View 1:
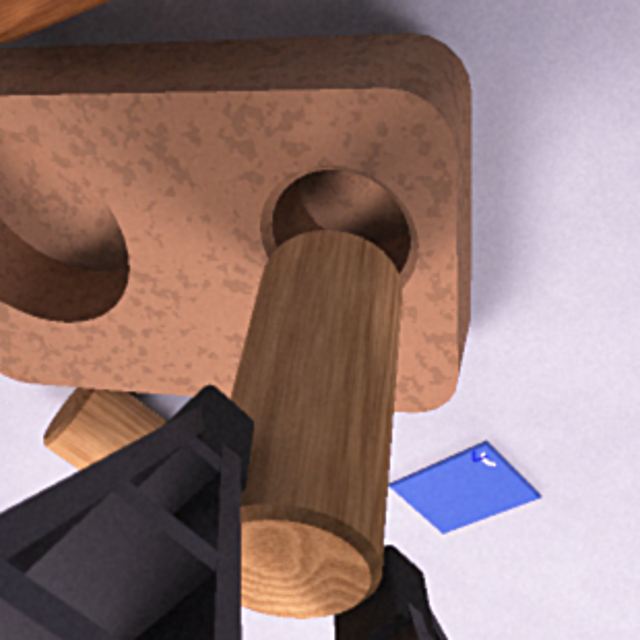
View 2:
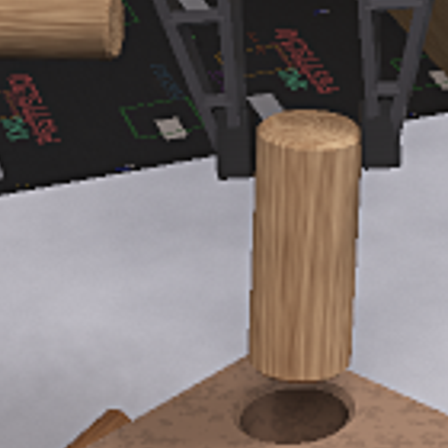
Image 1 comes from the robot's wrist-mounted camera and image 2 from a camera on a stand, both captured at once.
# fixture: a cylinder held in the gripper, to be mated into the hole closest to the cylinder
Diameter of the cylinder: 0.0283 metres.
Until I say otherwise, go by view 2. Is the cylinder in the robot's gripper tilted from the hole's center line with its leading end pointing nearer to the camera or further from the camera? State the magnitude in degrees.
5.1° nearer
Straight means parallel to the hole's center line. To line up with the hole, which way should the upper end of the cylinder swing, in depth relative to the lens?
Toward the lens
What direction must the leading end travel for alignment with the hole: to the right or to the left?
left
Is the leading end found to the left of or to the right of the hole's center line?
right
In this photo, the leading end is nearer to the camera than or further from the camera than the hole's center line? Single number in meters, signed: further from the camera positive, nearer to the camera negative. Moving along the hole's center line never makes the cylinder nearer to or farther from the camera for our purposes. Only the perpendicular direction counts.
0.0005
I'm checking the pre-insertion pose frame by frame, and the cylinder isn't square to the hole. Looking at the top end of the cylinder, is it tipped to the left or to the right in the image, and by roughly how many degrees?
To the right, about 5.8°
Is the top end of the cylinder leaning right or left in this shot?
Right.
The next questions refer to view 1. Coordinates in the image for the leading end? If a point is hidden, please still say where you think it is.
(332, 288)
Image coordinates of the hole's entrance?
(338, 242)
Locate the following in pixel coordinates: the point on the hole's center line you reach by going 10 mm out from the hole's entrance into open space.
(326, 270)
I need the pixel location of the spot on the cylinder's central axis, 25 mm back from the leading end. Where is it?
(318, 373)
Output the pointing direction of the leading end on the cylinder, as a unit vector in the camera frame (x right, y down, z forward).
[0.10, -0.77, 0.63]
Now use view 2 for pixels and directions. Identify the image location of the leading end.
(299, 363)
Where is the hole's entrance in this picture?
(293, 410)
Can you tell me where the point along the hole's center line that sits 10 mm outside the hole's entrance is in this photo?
(291, 378)
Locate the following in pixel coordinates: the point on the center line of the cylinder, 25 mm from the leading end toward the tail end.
(303, 278)
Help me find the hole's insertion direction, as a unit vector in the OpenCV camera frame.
[0.04, 0.93, 0.38]
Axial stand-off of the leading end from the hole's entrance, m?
0.0143 m
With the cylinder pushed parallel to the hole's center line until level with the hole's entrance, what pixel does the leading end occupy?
(301, 408)
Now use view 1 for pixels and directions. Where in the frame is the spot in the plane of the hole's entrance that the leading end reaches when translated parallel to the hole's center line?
(348, 247)
